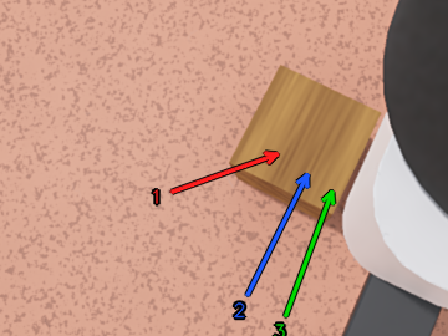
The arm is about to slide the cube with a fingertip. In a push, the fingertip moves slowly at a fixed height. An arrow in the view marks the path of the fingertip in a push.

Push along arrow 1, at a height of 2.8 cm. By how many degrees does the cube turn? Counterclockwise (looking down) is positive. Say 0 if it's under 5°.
0

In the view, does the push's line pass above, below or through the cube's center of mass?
Through it

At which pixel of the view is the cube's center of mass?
[304, 148]

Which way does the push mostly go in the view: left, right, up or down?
right

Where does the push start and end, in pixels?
From [172, 191] to [276, 154]
